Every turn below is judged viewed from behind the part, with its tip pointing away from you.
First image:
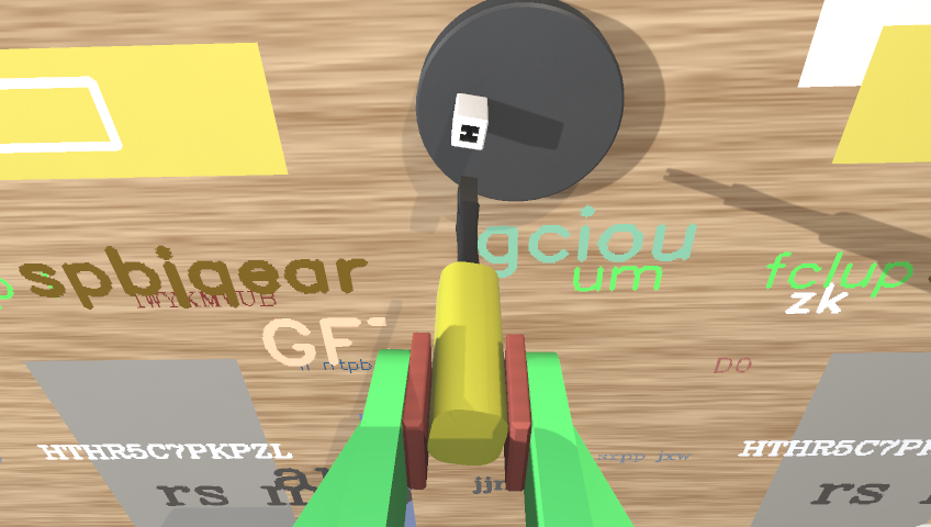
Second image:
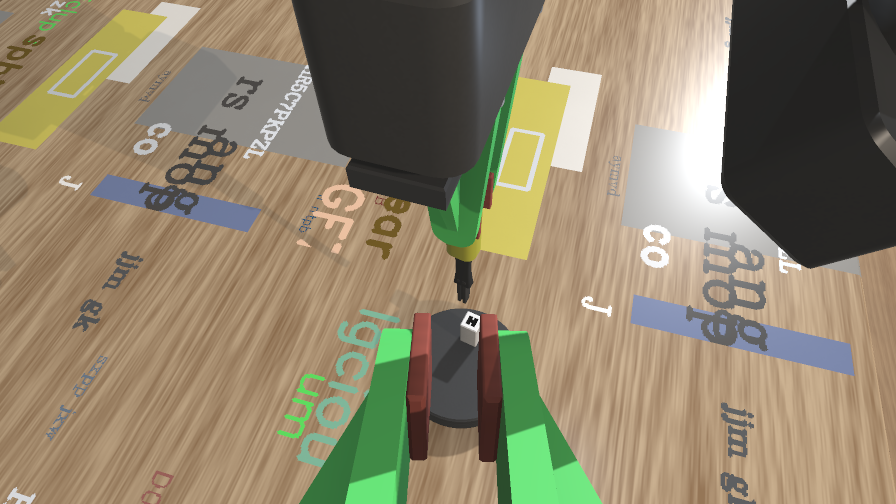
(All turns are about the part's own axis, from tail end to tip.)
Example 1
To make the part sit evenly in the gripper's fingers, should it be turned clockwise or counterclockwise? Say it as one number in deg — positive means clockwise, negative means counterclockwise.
-9
